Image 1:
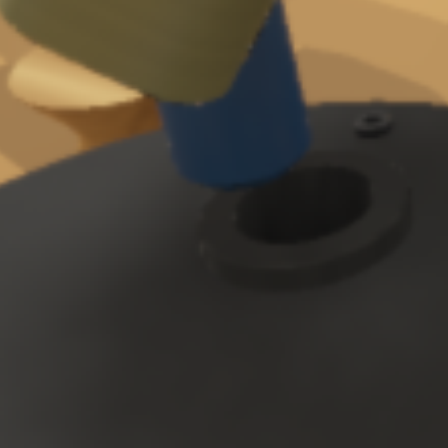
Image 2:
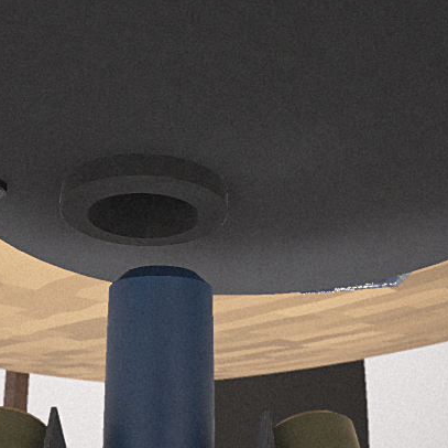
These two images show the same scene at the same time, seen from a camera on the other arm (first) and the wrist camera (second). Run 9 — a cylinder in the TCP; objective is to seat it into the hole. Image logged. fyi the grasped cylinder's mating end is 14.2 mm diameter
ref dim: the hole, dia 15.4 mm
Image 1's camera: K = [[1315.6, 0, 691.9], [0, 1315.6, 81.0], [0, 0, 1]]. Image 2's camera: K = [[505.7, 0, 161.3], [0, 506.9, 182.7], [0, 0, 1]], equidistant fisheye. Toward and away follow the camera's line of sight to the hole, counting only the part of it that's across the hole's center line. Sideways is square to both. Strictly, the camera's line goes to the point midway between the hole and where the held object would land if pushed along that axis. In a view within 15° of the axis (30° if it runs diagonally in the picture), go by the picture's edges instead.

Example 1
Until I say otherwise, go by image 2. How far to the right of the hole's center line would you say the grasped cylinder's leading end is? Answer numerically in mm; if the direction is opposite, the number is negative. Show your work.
Tip at (160, 276), hole at (143, 217)
Gap along the axis ≈ 7.0 mm
Pushed straight in, it lands at (161, 229)
Its miss has a component of 18.3 px right
Scale that way ≈ 7.17 px/mm
Offset = 18.3 / 7.17 = 2.6 mm
=> 2.6
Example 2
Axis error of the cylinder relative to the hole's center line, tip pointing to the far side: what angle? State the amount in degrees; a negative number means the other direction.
0
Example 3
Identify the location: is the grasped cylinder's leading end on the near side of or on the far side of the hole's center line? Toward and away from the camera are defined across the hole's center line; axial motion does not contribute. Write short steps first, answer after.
Image 2: tip at (160, 276), hole at (143, 217)
Image 1: tip at (247, 164), hole at (304, 203)
Let g be the gap along the axis, d the offset away from image 2's camera, and s the offset to the right in image 2
s ≈ 2.6 mm
In image 2 it looks 8.0 mm out along the axis: 0.92 g + 0.39 d - 0.01 s = 8.0
In image 1 it looks -4.8 mm across the axis (right is positive): -0.93 d - 0.36 s = -4.8
Solving: g = 7.0 mm, d = 4.2 mm
=> far side
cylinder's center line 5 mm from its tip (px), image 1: (237, 123)
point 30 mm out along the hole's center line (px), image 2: (137, 446)
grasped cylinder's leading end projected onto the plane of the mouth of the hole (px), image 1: (260, 218)
